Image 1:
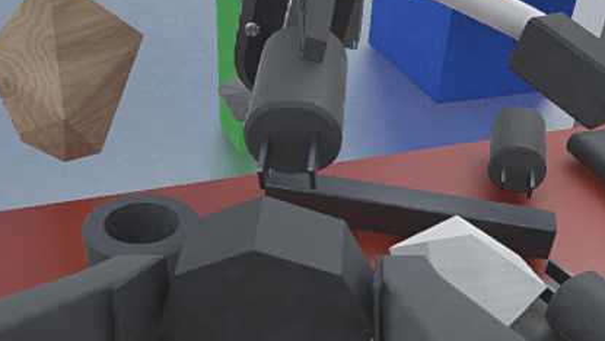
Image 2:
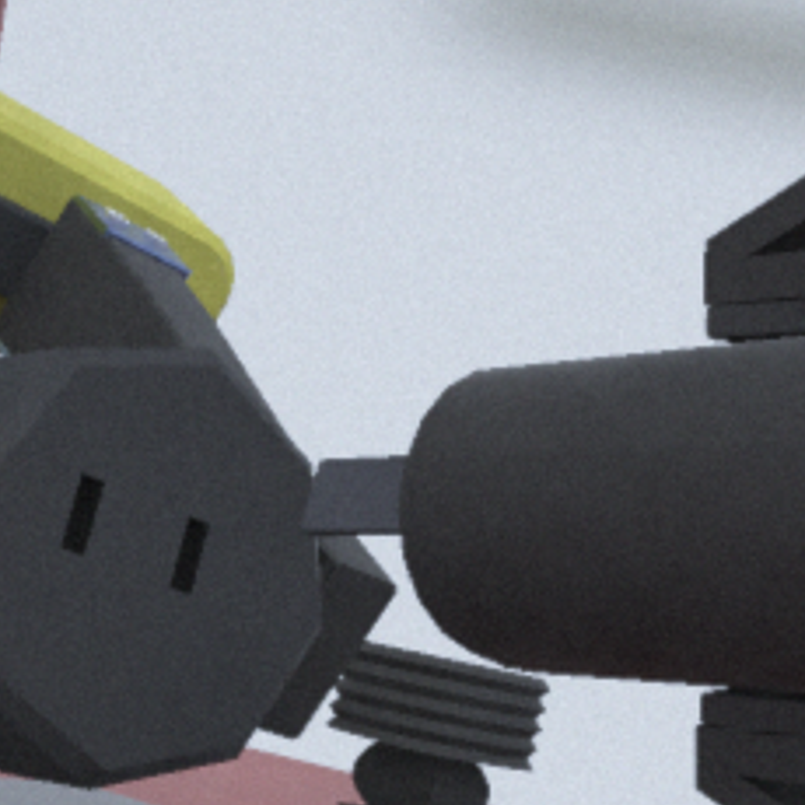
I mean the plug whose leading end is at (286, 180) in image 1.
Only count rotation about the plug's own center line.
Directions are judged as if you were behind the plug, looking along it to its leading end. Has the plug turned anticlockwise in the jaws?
no
